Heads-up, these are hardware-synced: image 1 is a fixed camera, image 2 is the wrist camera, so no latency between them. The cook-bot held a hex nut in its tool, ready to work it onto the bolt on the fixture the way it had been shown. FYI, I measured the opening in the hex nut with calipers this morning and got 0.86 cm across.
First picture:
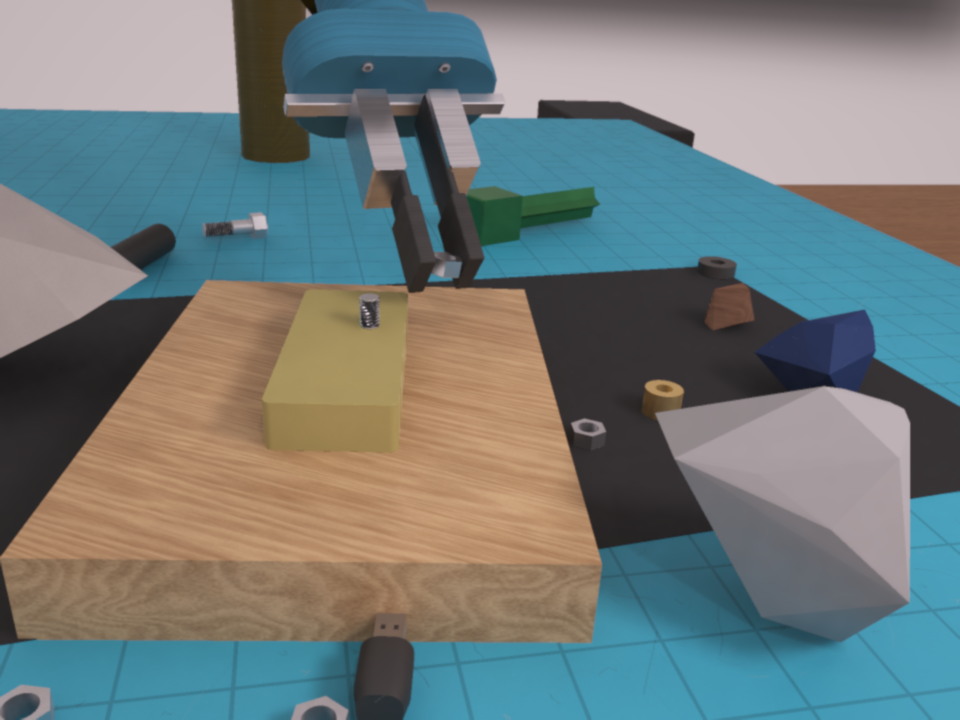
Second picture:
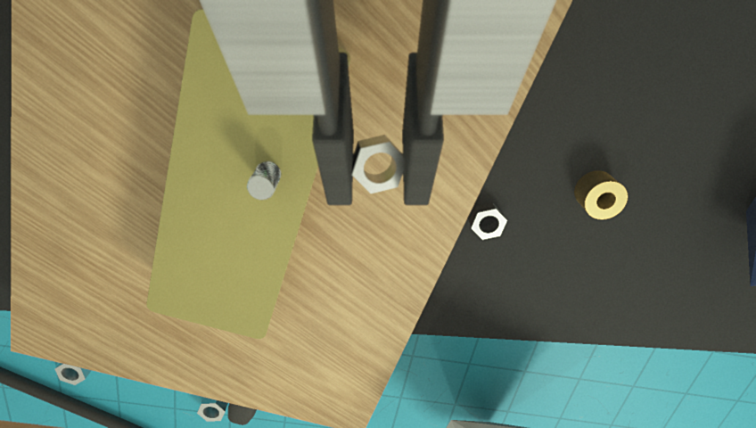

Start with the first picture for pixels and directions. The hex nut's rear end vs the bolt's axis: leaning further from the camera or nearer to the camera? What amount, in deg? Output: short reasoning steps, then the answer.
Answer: If it were straight, the hex nut would be seen about 72° from end-on
It's seen about 75° from end-on
Its rear end leans 75 - 72 = 3° further from the camera, so its leading end points nearer to the camera
Final answer: 3 degrees further
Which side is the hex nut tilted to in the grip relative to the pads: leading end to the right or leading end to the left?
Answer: left
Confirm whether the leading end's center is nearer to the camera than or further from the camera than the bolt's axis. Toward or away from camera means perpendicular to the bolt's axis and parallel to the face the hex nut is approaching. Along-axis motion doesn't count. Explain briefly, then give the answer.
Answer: The first picture: leading end at (442, 272), bolt at (369, 296)
The second picture: leading end at (375, 159), bolt at (260, 188)
Let g be the gap along the axis, d the offset away from the first picture's camera, and s the offset to the right in the first picture
s ≈ 28.7 mm
In the first picture it looks 9.8 mm out along the axis: 0.94 g + 0.34 d - 0.02 s = 9.8
In the second picture it looks -21.7 mm out along the axis: 0.45 g - 0.86 d - 0.22 s = -21.7
Solving: g = 3.8 mm, d = 19.9 mm
Final answer: further
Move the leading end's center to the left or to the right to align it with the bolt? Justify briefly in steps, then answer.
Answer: Leading end at (442, 272), bolt at (369, 296)
Gap along the axis ≈ 3.7 mm
Pushed straight on, it lands at (442, 281)
Its miss has a component of 72.8 px to the right
Scale that way ≈ 2.54 px/mm
Offset = 72.8 / 2.54 = 28.7 mm
Final answer: left
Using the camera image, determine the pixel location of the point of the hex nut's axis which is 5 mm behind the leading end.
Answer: (445, 260)
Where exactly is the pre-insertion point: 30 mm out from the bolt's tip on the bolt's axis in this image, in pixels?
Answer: (369, 220)
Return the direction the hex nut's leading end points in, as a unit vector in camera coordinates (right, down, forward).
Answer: [-0.20, 0.91, 0.35]
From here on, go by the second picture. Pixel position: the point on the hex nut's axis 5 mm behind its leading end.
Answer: (378, 165)
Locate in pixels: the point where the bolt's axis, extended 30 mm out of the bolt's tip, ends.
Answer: (231, 239)
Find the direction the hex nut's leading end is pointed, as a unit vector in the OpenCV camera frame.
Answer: [-0.16, -0.44, 0.88]
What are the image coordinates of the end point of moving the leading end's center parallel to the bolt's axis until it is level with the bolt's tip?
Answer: (375, 154)
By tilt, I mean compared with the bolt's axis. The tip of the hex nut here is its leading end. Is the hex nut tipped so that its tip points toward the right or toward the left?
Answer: Its tip points toward the left.
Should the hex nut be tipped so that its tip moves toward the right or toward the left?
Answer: Its tip should move toward the right.
